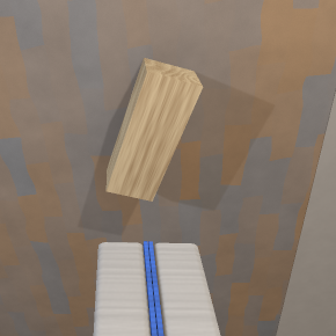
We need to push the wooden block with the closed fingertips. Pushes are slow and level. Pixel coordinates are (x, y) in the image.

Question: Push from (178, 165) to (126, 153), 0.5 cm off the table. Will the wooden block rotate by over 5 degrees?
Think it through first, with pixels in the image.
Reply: In the image, it goes mostly left.
The center of mass is at (148, 133). Projected to the push's height, it's at (147, 126).
The push's line passes below the center of mass.
Pushing left, below the center of mass, turns it clockwise.
Answer: Yes
